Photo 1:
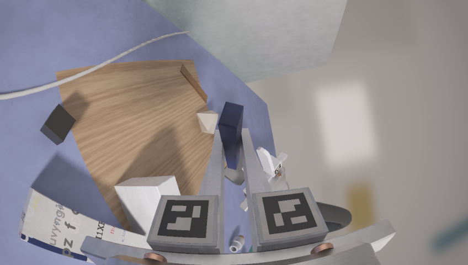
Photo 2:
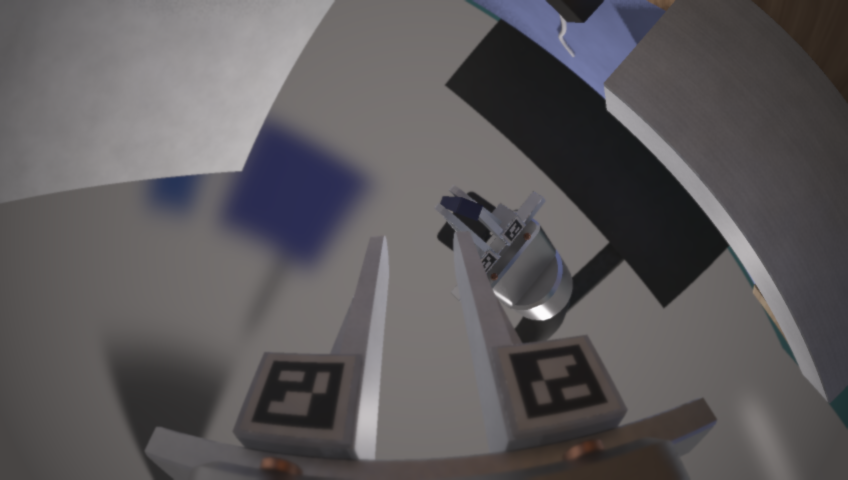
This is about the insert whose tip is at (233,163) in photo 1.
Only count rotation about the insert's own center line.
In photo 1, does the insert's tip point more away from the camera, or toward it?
away
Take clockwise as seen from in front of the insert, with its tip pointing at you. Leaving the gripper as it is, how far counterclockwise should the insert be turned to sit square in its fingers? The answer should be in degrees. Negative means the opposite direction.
-19.0
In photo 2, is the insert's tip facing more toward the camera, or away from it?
toward
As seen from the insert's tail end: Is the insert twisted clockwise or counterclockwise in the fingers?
clockwise
